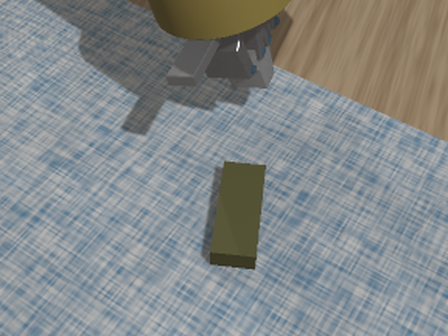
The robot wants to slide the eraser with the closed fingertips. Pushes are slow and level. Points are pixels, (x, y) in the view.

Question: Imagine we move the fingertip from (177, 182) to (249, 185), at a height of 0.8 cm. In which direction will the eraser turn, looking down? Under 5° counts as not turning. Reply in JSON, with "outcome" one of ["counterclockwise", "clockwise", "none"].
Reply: {"outcome": "clockwise"}
